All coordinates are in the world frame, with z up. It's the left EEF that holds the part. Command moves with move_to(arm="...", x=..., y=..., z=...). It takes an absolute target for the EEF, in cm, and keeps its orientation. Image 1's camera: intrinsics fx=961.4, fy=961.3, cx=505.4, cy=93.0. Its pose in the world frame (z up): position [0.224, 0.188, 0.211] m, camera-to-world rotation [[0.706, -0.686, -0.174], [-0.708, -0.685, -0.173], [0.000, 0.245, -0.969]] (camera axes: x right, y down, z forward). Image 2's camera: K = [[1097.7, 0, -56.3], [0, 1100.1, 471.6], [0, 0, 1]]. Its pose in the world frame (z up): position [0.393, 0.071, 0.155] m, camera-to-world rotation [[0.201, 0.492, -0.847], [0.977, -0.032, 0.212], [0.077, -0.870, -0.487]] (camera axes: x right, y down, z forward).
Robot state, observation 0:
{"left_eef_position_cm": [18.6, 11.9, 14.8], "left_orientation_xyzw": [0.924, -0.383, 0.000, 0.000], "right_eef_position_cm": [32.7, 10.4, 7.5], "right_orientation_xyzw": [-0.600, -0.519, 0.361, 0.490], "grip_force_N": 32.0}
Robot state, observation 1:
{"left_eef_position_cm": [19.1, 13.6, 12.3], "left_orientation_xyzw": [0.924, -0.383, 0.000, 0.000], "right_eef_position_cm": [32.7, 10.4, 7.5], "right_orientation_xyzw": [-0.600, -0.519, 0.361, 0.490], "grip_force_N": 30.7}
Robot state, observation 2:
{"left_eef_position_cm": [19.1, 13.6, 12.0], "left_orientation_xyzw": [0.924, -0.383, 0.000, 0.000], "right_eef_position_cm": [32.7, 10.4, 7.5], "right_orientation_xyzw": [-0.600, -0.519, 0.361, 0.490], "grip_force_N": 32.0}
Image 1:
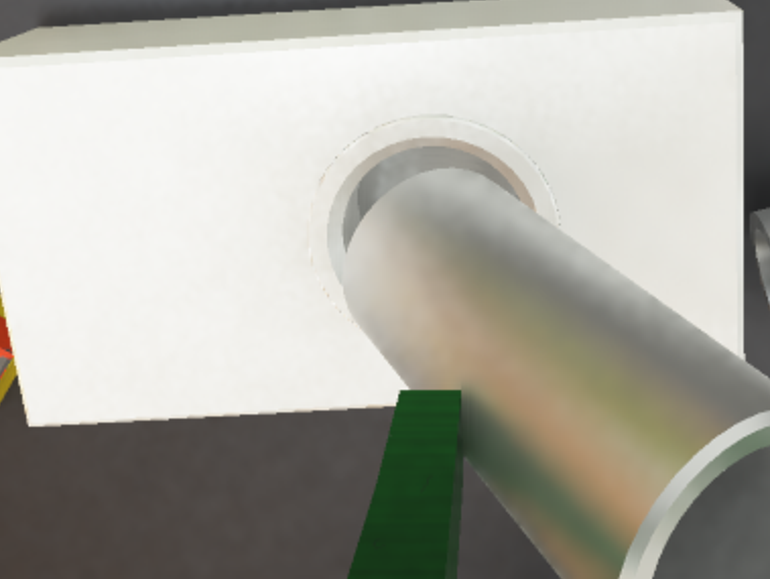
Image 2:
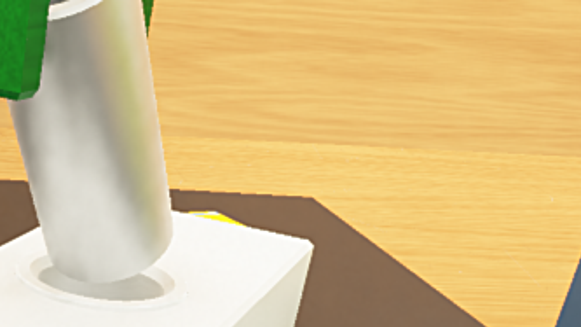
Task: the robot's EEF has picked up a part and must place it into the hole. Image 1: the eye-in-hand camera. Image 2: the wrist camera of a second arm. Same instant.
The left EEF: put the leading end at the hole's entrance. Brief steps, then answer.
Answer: Now at [19.1, 13.6, 12.0]
Move by [-0.1, 0.0, -0.9]
x: 19.1 - 0.1 = 19.0
y: 13.6 + 0.0 = 13.6
z: 12.0 - 0.9 = 11.1
Answer: move_to(arm="left", x=19.0, y=13.6, z=11.1)
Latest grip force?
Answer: 32.0 N
